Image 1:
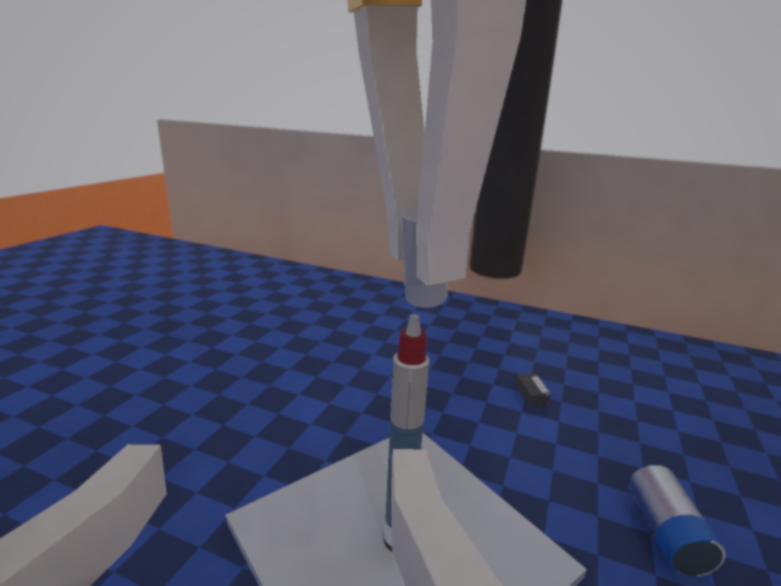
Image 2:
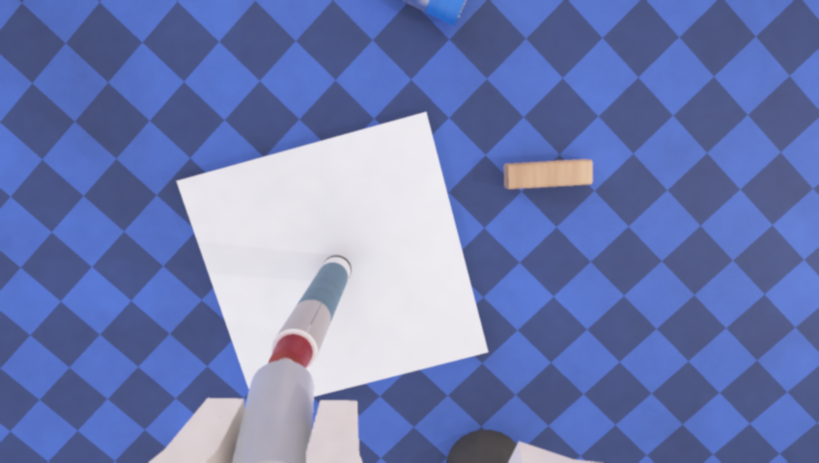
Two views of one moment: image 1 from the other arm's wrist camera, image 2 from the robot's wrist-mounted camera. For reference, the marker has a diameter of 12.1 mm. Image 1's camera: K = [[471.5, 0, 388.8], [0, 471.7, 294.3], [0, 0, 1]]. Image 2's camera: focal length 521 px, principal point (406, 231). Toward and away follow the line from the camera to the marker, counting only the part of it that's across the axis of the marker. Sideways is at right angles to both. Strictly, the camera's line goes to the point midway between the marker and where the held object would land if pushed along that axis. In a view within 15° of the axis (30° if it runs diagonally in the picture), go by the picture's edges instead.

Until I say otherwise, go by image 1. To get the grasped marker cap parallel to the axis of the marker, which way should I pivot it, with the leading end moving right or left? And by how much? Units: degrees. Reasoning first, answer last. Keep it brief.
Leading end at (426, 295)
10 mm back along its center line: (425, 274)
If it were straight, that would be at (428, 272)
The difference has a component of 2.1 px left
At about 2.61 px/mm, that's 2.1 / 2.61 = 0.8 mm
Its back end leans asin(0.8 / 10) = 5° that way, so its leading end points right
Answer: Left, 5°

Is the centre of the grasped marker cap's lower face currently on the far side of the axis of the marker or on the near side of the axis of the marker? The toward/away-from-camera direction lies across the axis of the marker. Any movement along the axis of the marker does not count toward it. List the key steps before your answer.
Image 1: leading end at (426, 295), marker at (414, 316)
Image 2: leading end at (282, 386), marker at (279, 379)
Let g be the gap along the axis, d the offset away from image 1's camera, and s the offset to the right in image 1
s ≈ 4.0 mm
In image 1 it looks 8.3 mm out along the axis: 0.9 g + 0.43 d = 8.3
In image 2 it looks 1.6 mm across the axis (right is positive): -1.0 d - 0.01 s = 1.6
Solving: g = 10.0 mm, d = -1.6 mm
Answer: Near side

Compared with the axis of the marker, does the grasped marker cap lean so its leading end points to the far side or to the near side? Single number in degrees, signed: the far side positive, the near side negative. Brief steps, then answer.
Leading end at (426, 295)
10 mm back along its center line: (425, 274)
If it were straight, that would be at (428, 272)
The difference has a component of 1.7 px to the near side
At about 0.89 px/mm, that's 1.7 / 0.89 = 1.9 mm
Its back end leans asin(1.9 / 10) = 11° that way, so its leading end points to the far side
Answer: 11
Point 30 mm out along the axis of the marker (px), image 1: (419, 245)
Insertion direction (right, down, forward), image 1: [-0.04, 0.92, 0.39]
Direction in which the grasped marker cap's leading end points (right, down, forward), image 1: [0.05, 0.83, 0.55]
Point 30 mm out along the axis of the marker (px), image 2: (248, 439)
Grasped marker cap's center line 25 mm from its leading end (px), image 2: (273, 455)
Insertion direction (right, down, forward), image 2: [0.00, -0.17, 0.98]
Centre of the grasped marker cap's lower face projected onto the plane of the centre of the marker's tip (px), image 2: (290, 369)
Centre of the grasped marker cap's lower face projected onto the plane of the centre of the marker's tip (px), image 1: (424, 318)

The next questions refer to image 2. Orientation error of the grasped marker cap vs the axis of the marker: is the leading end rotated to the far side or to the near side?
Near side

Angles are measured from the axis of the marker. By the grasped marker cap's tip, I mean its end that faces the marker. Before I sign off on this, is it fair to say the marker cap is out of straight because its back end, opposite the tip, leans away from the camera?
Yes
